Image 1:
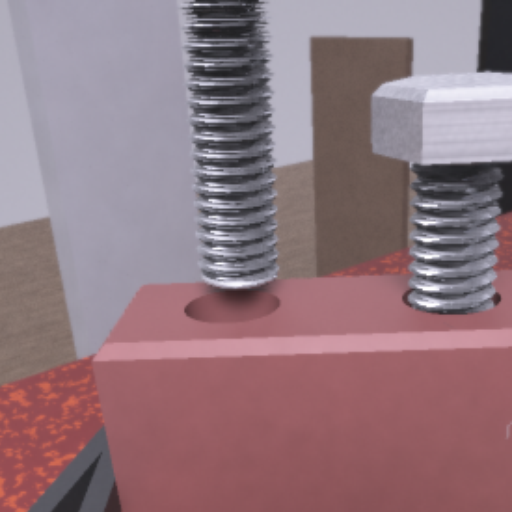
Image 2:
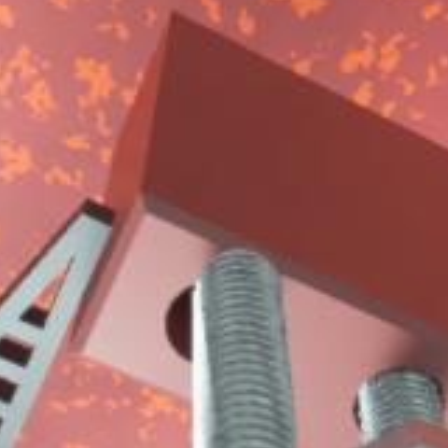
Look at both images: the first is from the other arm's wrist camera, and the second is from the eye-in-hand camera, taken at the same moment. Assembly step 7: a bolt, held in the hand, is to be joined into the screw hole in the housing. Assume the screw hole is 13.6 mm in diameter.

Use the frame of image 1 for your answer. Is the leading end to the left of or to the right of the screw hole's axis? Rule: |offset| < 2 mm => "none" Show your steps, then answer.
Leading end at (239, 276), screw hole at (232, 305)
Gap along the axis ≈ 1.7 mm
Pushed straight in, it lands at (240, 288)
Its miss has a component of 9.5 px to the right
Scale that way ≈ 6.92 px/mm
Offset = 9.5 / 6.92 = 1.4 mm
=> none
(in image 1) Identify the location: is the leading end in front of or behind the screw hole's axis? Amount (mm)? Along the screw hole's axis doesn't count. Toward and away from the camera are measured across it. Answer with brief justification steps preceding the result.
Image 1: leading end at (239, 276), screw hole at (232, 305)
Image 2: leading end at (238, 287), screw hole at (212, 325)
Let g be the gap along the axis, d the offset away from image 1's camera, and s the offset to the right in image 1
s ≈ 1.4 mm
In image 1 it looks 4.1 mm out along the axis: 0.94 g + 0.33 d = 4.1
In image 2 it looks -5.3 mm out along the axis: 0.47 g - 0.85 d + 0.23 s = -5.3
Solving: g = 1.7 mm, d = 7.6 mm
=> 7.6 mm behind
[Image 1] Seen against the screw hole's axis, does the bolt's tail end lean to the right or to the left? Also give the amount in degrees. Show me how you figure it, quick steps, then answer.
Leading end at (239, 276)
30 mm back along its center line: (227, 50)
If it were straight, that would be at (217, 50)
The difference has a component of 9.9 px to the right
At about 7.79 px/mm, that's 9.9 / 7.79 = 1.3 mm
Its tail end leans asin(1.3 / 30) = 2° that way, so its leading end points to the left
=> 2° right
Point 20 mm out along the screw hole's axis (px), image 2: (208, 399)
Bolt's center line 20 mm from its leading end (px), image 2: (242, 366)
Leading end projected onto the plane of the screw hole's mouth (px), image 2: (238, 281)
